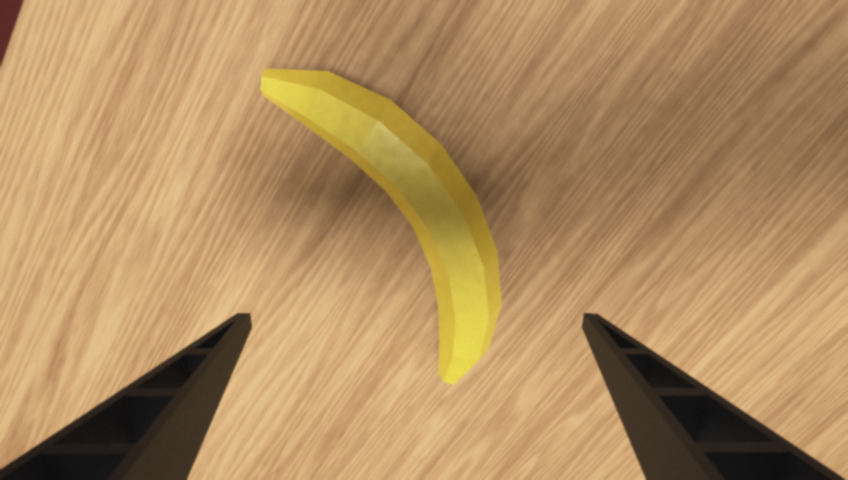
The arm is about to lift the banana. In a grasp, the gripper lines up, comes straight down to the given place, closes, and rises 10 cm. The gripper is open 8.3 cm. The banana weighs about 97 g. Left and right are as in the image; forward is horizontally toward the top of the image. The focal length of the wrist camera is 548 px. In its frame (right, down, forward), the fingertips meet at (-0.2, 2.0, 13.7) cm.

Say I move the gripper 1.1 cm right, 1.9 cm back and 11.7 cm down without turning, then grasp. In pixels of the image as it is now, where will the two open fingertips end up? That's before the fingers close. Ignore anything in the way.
(352, 228) and (532, 228)

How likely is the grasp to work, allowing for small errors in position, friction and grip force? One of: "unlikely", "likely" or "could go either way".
could go either way

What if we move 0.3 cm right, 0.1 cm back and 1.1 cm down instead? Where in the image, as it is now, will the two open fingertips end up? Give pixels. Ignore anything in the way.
(273, 302) and (580, 303)
